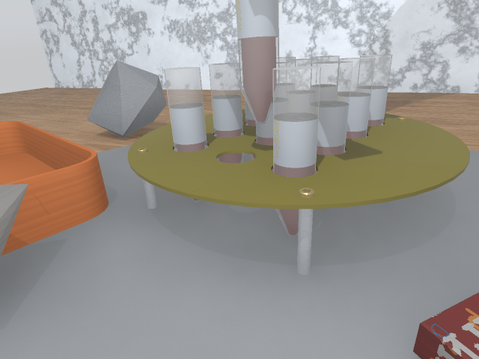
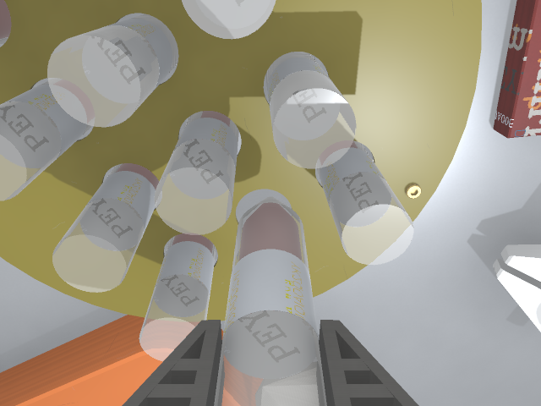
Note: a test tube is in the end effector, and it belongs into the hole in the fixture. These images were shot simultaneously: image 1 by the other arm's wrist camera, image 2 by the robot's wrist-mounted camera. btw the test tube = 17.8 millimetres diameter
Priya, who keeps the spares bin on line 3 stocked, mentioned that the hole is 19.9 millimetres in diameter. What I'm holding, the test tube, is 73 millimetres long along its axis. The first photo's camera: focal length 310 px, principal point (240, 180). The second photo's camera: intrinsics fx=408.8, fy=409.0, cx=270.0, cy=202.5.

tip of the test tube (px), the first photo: (261, 122)
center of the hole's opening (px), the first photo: (236, 156)
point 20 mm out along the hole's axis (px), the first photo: (233, 115)
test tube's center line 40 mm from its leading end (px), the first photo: (257, 29)
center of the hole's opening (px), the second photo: (264, 214)
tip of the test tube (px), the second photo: (270, 203)
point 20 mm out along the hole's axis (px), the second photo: (265, 247)
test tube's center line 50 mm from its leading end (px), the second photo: (270, 326)
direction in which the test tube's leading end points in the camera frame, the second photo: [0.00, -0.48, 0.88]
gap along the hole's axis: 15.1 mm
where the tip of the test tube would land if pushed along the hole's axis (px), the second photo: (268, 181)
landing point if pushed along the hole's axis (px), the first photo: (261, 153)

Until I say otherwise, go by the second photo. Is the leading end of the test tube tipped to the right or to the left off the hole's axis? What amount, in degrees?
right, 2.1°

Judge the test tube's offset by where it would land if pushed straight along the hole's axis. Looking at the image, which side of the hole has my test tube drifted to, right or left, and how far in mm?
Right, 2.3 mm

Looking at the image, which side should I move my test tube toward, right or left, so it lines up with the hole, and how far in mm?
Left, 2.3 mm

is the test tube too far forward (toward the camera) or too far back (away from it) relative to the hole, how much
too far forward, 12.7 mm

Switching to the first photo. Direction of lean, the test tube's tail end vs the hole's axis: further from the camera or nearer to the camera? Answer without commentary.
further

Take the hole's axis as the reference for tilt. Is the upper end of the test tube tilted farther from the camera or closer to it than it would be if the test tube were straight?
farther

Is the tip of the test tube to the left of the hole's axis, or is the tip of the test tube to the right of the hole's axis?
right

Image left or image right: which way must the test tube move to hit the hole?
Image left
